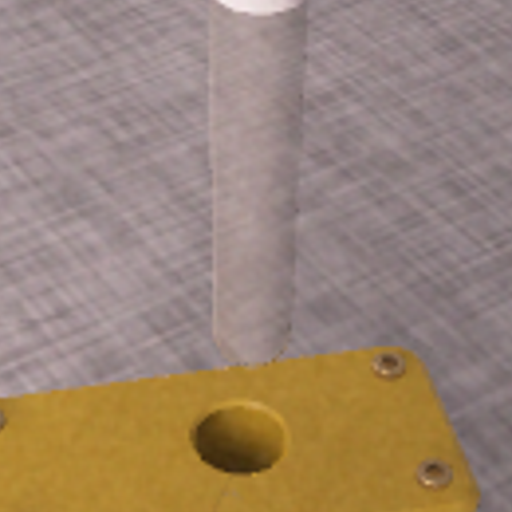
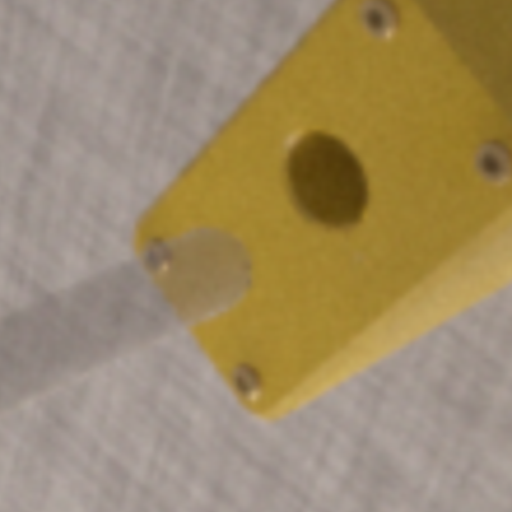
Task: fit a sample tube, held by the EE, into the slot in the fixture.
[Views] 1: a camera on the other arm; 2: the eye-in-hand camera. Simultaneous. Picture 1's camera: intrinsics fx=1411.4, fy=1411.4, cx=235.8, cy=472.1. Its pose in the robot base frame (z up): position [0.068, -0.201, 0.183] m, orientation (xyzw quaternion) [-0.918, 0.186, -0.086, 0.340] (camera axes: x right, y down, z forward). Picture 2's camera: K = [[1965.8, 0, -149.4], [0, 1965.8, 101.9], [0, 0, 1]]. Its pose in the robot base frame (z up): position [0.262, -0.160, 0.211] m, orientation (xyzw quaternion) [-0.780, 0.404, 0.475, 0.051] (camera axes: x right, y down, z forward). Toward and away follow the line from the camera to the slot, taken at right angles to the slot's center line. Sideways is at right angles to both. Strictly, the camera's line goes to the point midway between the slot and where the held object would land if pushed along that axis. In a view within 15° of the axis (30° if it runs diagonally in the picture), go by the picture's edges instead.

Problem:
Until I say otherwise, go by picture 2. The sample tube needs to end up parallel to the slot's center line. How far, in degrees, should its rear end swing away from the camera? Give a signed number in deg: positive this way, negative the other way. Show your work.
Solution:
If it were straight, the sample tube would be seen about 49° from end-on
It's seen about 50° from end-on
Its rear end leans 50 - 49 = 1° further from the camera, so its tip points nearer to the camera
=> -1
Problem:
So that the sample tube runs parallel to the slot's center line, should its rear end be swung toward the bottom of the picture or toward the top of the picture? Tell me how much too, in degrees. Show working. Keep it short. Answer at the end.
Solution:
Tip at (238, 256)
20 mm back along its center line: (95, 322)
If it were straight, that would be at (100, 327)
The difference has a component of 6.2 px toward the top of the picture
At about 10.31 px/mm, that's 6.2 / 10.31 = 0.6 mm
Its rear end leans asin(0.6 / 20) = 2° that way, so its tip points toward the bottom of the picture
=> 2° down
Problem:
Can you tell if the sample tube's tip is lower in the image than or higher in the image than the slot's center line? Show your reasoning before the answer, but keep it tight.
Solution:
Tip at (238, 256), slot at (323, 180)
Gap along the axis ≈ 16.4 mm
Pushed straight in, it lands at (340, 203)
Its miss has a component of 28.4 px toward the bottom of the picture
Scale that way ≈ 9.33 px/mm
Offset = 28.4 / 9.33 = 3.0 mm
=> lower
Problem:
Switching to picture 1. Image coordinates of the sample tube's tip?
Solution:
(251, 356)
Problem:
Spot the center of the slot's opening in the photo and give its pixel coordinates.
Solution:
(240, 436)
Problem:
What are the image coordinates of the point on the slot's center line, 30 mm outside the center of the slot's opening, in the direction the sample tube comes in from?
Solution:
(249, 242)
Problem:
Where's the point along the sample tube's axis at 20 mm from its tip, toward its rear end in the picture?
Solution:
(254, 208)
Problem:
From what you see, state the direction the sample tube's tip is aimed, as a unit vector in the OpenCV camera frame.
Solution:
[-0.01, 0.68, 0.73]
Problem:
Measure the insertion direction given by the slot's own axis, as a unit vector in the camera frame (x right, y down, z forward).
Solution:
[-0.03, 0.66, 0.75]
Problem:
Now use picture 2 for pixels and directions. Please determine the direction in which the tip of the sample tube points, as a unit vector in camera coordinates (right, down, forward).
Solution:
[0.80, -0.29, 0.52]
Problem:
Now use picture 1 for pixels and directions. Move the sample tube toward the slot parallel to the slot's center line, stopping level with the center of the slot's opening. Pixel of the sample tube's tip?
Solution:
(245, 455)
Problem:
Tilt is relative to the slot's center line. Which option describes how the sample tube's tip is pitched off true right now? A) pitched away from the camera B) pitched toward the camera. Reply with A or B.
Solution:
B
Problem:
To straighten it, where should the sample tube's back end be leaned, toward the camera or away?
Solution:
It should be leaned toward the camera.
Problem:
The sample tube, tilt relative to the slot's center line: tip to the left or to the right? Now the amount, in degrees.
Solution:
1° right
